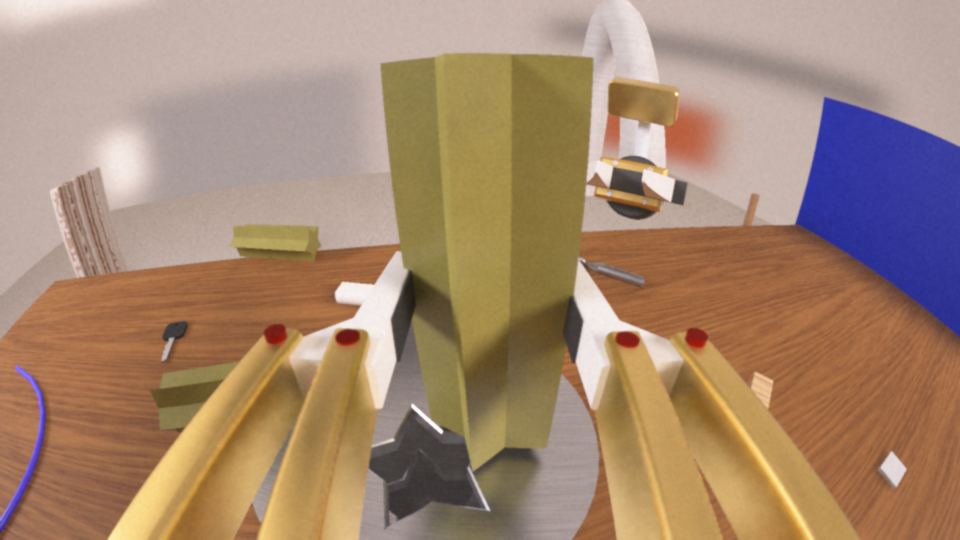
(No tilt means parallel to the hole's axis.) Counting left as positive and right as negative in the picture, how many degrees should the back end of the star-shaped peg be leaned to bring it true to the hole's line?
-4°

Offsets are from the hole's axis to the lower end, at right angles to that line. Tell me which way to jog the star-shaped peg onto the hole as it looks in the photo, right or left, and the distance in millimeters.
Left, 24 millimeters

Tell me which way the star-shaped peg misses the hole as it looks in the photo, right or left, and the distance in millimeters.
Right, 24 millimeters

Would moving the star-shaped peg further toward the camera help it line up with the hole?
Yes

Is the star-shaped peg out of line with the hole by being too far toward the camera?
No

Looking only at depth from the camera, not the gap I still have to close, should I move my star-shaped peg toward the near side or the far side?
Toward the near side.

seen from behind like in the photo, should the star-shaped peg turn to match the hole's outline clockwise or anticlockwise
clockwise

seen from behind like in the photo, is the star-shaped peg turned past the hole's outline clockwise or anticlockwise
anticlockwise

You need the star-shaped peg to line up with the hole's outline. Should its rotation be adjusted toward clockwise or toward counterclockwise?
It should be adjusted toward clockwise.

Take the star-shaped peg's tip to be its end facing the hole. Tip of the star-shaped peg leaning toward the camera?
No
